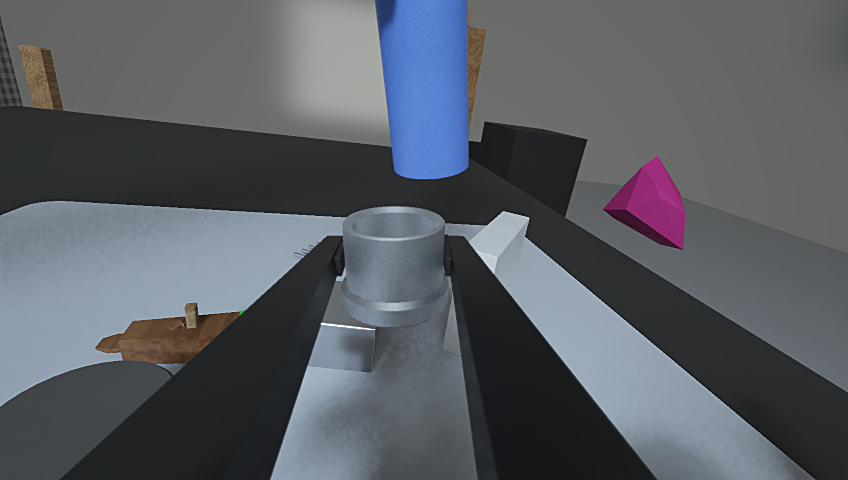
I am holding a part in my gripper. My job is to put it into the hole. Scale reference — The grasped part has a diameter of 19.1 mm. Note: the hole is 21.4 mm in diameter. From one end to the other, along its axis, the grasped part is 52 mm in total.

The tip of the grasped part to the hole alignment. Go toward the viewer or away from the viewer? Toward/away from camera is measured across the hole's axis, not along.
toward
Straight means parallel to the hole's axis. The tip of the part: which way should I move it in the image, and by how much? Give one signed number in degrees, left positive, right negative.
5°
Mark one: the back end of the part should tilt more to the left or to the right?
right
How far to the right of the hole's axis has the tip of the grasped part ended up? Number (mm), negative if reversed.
9.6
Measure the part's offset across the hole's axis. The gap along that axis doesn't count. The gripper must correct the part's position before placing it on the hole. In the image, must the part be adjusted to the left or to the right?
To the left
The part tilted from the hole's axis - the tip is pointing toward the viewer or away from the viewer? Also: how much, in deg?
8° away
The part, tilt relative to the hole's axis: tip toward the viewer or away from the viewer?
away
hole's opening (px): (394, 220)
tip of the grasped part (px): (431, 165)
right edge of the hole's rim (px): (435, 220)
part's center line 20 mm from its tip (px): (425, 80)
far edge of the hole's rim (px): (395, 208)
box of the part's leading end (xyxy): [394, 154, 468, 179]
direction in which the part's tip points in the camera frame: [0.07, 0.86, 0.50]
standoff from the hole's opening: 13.5 mm
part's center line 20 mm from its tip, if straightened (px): (432, 80)
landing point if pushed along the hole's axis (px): (430, 216)
